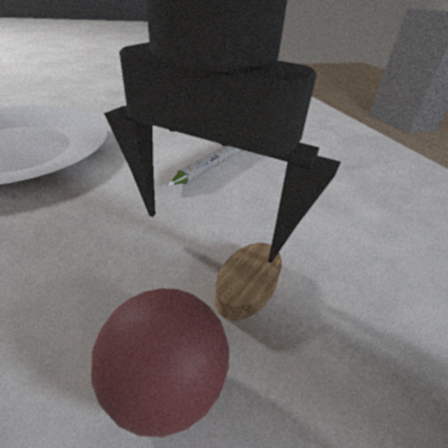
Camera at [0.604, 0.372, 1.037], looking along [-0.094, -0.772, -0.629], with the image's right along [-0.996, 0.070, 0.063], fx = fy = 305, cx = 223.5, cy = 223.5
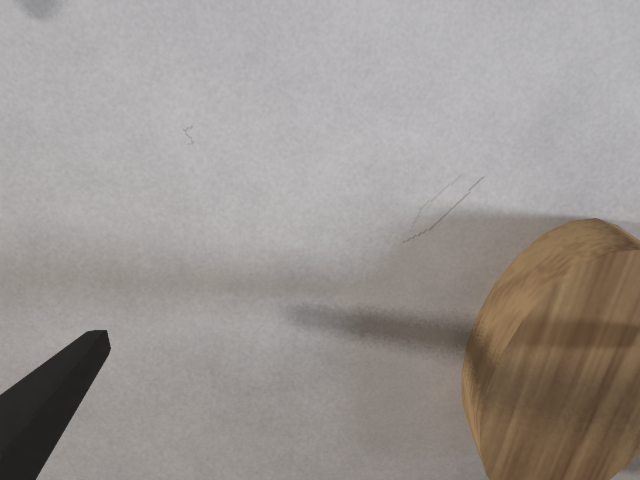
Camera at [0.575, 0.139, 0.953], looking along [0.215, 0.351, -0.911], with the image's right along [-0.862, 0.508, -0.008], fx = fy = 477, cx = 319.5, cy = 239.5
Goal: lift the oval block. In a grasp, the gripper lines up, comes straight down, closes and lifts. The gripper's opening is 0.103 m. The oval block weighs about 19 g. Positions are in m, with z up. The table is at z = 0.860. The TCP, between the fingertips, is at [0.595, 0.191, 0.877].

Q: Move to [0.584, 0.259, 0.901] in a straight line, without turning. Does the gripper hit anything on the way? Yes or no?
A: No
